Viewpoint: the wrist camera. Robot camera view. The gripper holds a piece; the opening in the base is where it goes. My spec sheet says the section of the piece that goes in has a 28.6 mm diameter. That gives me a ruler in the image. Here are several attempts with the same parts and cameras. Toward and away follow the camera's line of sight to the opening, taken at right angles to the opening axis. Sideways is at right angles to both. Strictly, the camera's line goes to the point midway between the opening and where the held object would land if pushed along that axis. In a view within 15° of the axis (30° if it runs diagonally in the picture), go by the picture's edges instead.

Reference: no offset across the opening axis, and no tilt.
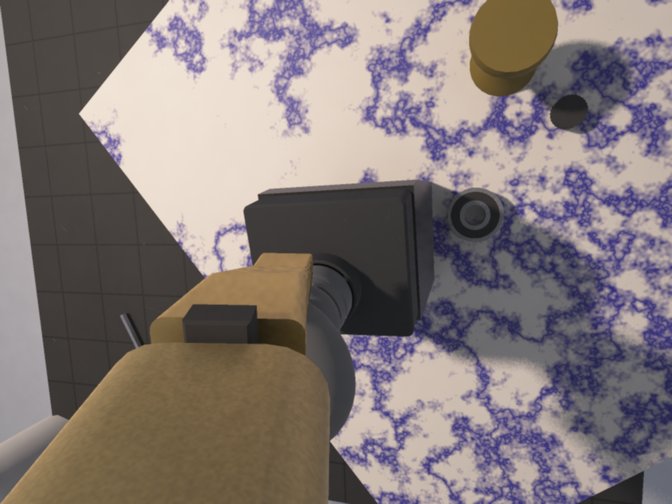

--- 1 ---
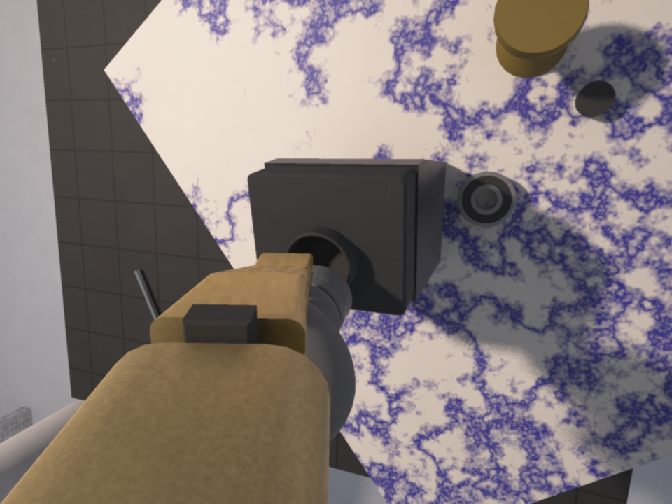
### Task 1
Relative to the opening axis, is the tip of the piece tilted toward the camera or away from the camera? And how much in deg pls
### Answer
5 degrees away
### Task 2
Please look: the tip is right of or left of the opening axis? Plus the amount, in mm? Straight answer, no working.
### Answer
10 mm right
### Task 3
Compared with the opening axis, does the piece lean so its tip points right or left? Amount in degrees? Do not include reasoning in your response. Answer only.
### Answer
2 degrees left
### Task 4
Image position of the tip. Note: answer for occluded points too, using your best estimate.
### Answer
(320, 295)
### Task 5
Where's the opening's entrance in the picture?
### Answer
(316, 267)
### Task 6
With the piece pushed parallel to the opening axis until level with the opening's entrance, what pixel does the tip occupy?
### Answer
(325, 289)

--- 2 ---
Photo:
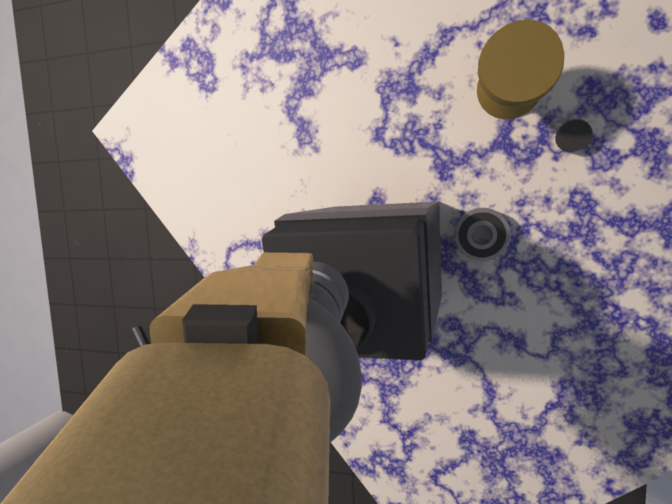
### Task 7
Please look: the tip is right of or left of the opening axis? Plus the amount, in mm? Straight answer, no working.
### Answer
15 mm left
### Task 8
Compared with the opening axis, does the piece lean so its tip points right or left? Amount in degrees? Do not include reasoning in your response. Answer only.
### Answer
3 degrees left
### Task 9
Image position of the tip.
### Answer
(316, 291)
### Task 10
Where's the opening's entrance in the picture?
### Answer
(337, 321)
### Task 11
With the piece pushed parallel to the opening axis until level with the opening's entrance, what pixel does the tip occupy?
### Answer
(320, 286)

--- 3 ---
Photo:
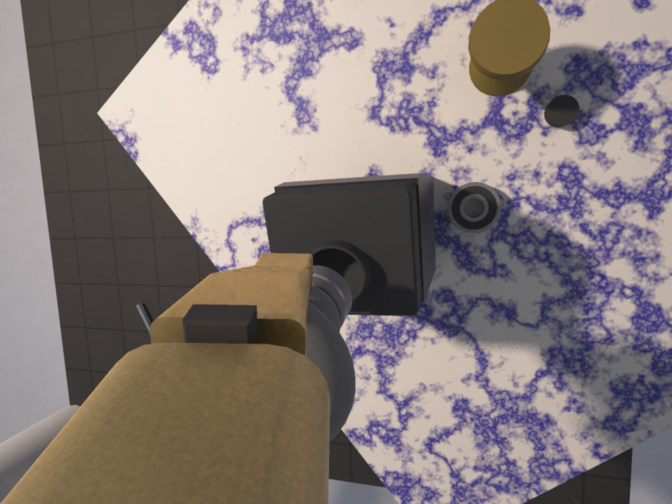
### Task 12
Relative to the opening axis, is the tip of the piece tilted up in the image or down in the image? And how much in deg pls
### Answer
0 degrees
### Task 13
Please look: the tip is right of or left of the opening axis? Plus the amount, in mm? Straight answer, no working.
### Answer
0 mm
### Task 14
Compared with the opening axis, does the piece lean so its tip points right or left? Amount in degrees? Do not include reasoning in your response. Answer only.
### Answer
0 degrees
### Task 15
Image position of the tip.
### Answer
(320, 295)
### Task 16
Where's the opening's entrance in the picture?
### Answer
(333, 277)
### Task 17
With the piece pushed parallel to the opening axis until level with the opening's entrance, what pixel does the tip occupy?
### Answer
(333, 277)

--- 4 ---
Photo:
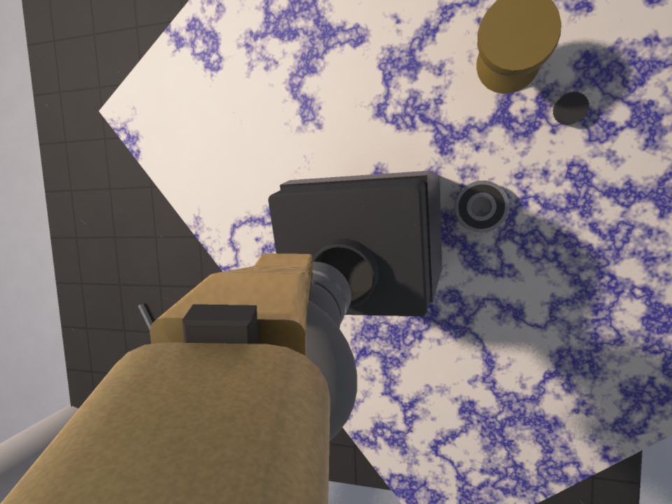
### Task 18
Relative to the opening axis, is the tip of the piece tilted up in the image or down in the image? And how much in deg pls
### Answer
1 degree up
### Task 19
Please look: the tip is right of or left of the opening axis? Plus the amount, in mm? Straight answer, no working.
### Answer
5 mm left
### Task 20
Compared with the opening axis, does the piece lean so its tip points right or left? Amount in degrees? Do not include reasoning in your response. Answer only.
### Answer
1 degree left
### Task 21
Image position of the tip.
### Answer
(319, 291)
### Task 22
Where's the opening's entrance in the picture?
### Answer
(341, 277)
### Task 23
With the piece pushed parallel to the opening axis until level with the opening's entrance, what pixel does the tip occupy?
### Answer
(331, 276)

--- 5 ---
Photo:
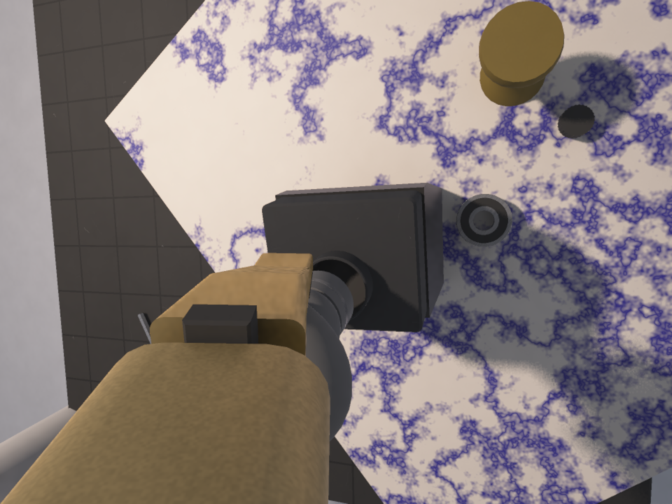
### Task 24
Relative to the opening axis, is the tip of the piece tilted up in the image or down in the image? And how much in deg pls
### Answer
0 degrees
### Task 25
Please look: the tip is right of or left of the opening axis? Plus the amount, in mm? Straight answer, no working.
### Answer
2 mm left
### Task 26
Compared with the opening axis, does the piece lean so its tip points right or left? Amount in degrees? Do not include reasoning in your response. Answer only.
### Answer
0 degrees
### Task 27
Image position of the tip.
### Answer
(322, 300)
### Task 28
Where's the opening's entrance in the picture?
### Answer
(333, 290)
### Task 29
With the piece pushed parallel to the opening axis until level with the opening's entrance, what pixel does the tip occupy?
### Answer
(330, 291)

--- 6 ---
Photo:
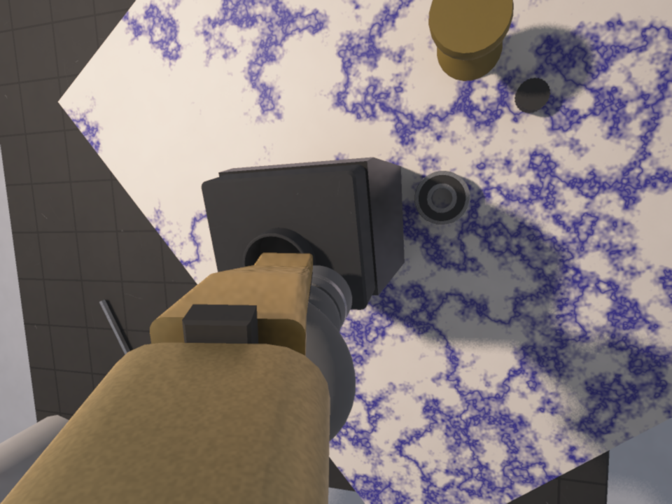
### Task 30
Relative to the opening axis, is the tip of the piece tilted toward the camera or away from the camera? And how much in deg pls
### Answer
0 degrees
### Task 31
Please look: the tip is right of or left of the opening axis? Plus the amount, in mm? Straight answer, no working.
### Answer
23 mm right
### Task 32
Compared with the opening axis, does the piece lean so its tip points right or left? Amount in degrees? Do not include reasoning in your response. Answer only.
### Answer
0 degrees
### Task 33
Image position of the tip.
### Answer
(320, 295)
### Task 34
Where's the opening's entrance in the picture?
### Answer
(275, 268)
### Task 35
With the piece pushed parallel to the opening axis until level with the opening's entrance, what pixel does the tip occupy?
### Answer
(322, 293)

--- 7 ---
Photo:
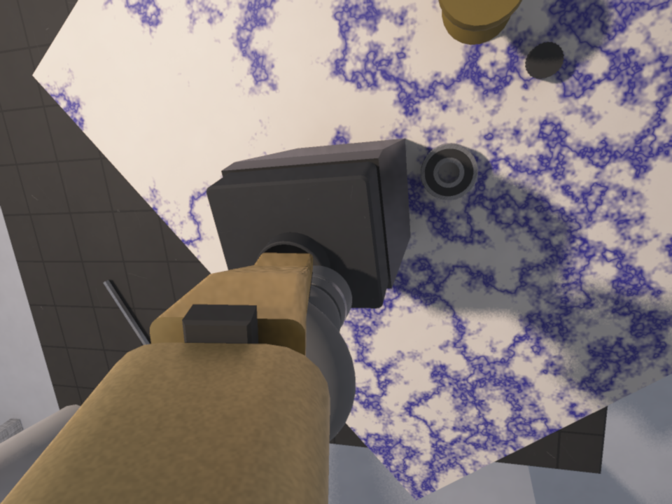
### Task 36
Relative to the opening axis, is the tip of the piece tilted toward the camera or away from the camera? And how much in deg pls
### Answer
7 degrees away
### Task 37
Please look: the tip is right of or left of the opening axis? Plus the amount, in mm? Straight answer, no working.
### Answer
16 mm right
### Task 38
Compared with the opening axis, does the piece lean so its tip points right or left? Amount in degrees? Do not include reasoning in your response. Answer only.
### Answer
6 degrees right
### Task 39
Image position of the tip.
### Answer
(320, 295)
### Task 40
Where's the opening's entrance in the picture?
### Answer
(289, 274)
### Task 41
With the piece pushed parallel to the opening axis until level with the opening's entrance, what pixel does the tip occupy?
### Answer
(322, 292)
